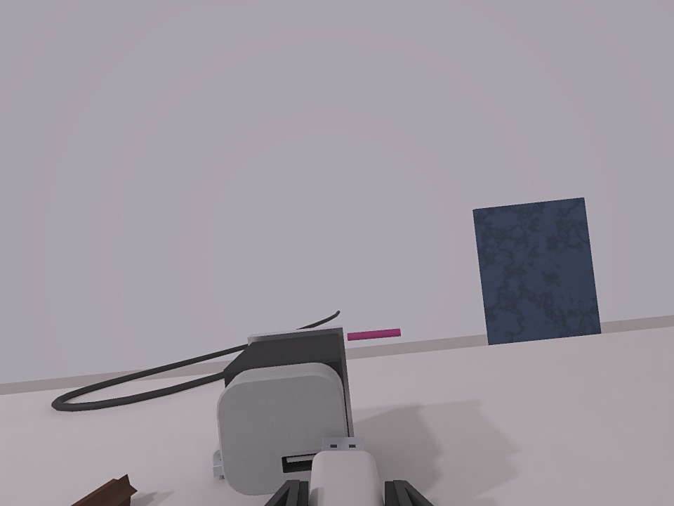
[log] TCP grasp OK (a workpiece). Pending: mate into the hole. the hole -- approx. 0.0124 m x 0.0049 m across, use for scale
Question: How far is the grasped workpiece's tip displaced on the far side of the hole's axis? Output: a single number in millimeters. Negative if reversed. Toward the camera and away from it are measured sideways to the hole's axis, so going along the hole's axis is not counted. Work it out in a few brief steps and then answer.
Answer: Tip at (342, 444), hole at (302, 462)
Gap along the axis ≈ 1.5 mm
Pushed straight in, it lands at (342, 442)
Its miss has a component of 22.4 px closer to the camera
Scale that way ≈ 3.38 px/mm
Offset = 22.4 / 3.38 = 6.6 mm
Answer: -6.6
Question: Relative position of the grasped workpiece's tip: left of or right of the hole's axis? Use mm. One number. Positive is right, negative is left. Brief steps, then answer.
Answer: Tip at (342, 444), hole at (302, 462)
Gap along the axis ≈ 1.5 mm
Pushed straight in, it lands at (342, 442)
Its miss has a component of 38.4 px right
Scale that way ≈ 3.33 px/mm
Offset = 38.4 / 3.33 = 11.5 mm
Answer: 11.5
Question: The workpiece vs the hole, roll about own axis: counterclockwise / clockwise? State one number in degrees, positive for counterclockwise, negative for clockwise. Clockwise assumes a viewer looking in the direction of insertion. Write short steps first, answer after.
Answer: Across its tip, its midline runs from (322, 444) to (362, 444)
Matched to the hole, that would run from (322, 446) to (362, 442)
So it's rolled about 6° clockwise
Answer: -6
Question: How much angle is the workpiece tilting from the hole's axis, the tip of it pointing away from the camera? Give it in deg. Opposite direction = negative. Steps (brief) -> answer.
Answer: If it were straight, the workpiece would be seen about 24° from end-on
It's seen about 26° from end-on
Its tail end leans 26 - 24 = 2° farther from the camera, so its tip points closer to the camera
Answer: -2
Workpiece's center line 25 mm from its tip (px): (345, 495)
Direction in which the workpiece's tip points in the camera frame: [0.00, -0.01, 1.00]
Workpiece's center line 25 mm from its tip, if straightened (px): (345, 491)
